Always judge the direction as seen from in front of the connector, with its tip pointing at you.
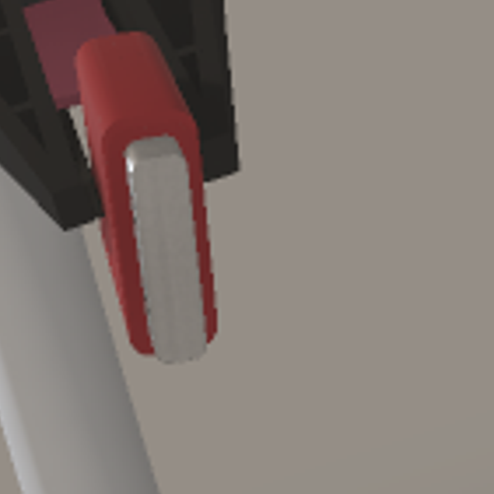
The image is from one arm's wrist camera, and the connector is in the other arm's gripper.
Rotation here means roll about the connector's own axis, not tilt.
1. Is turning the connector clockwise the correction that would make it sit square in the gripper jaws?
No

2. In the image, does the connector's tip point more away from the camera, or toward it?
Toward

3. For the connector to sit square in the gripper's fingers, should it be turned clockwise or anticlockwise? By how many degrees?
Anticlockwise, 9°
